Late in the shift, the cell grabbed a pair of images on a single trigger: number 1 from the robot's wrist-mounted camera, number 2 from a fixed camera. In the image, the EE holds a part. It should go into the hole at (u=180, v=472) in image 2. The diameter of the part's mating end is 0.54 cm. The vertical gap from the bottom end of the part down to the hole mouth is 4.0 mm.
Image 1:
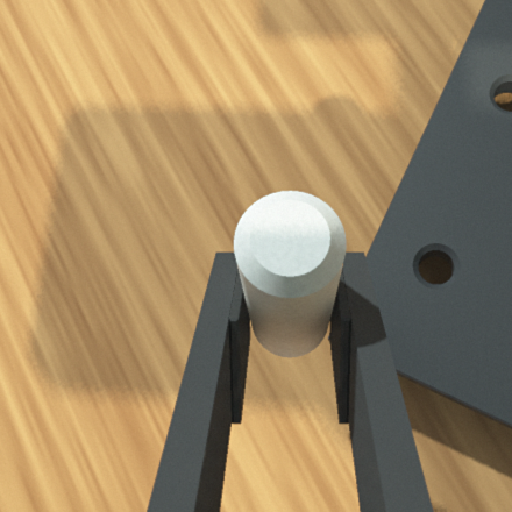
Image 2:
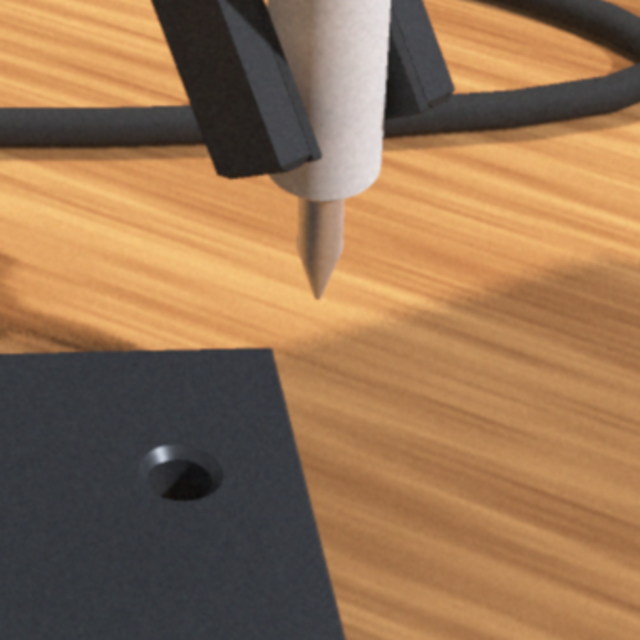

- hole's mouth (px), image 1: (436, 266)
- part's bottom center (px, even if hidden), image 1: (290, 342)
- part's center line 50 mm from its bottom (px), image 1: (290, 271)
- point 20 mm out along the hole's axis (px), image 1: (443, 241)
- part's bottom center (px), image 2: (317, 297)
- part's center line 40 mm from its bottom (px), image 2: (327, 34)
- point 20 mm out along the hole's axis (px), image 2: (192, 330)
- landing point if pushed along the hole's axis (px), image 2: (314, 323)
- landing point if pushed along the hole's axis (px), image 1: (292, 344)
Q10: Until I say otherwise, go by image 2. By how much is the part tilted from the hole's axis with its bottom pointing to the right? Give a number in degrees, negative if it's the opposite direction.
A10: 3.6
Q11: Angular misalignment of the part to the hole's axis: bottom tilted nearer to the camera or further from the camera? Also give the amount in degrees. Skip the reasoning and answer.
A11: further, 7.7°
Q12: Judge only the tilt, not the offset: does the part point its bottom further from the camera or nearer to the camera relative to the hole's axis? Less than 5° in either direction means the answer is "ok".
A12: further
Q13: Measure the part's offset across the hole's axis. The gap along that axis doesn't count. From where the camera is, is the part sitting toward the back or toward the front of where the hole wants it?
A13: back
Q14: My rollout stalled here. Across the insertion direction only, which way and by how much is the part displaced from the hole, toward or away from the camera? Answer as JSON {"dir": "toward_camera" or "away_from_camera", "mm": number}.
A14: {"dir": "away_from_camera", "mm": 30}
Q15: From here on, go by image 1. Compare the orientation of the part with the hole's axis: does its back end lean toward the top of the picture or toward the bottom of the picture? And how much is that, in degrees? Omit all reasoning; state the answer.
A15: up, 3.8°
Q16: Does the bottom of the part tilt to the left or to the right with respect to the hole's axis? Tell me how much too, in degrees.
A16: left, 7.6°
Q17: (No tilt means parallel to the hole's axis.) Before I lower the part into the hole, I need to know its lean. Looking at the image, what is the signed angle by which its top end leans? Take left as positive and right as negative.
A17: -7.6°
